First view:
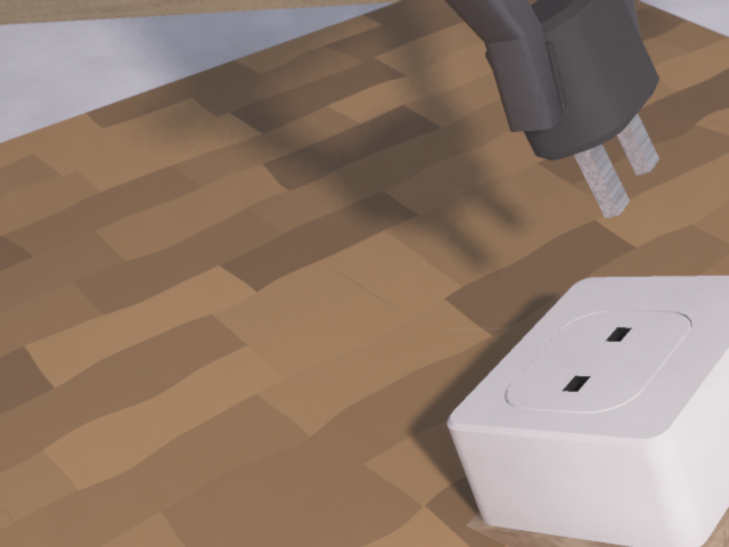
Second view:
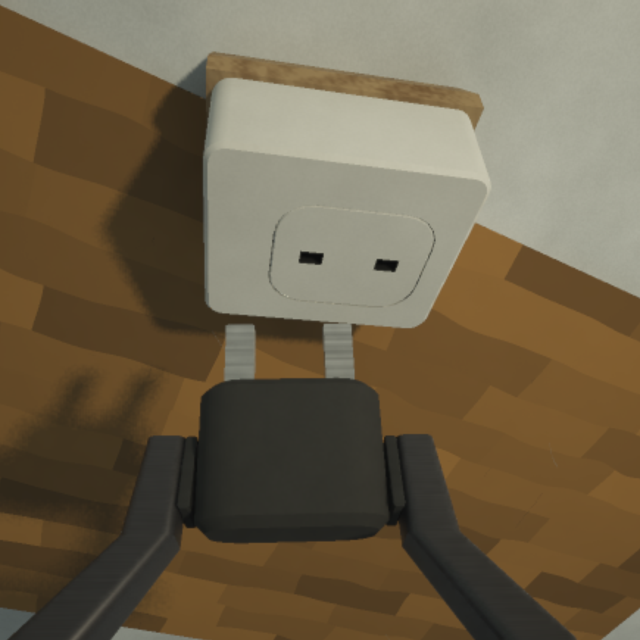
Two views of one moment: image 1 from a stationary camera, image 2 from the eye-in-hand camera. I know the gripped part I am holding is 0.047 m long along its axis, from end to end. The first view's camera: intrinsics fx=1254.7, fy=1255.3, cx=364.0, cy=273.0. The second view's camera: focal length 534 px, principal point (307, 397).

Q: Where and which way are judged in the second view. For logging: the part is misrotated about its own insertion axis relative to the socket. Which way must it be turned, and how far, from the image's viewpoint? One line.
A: clockwise 7 degrees
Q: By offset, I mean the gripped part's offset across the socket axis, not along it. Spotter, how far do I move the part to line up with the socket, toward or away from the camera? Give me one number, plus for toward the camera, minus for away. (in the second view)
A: -14.2 mm
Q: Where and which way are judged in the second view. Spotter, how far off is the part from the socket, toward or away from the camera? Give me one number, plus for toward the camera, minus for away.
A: +14.2 mm
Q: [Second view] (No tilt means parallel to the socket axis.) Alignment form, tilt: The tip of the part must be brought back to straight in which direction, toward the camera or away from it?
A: The tip must be brought back 10° away from the camera.
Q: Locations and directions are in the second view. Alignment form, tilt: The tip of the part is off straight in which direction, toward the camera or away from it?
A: The tip is off straight by 10° toward the camera.
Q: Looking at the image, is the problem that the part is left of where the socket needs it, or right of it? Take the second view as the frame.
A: It's left of it.
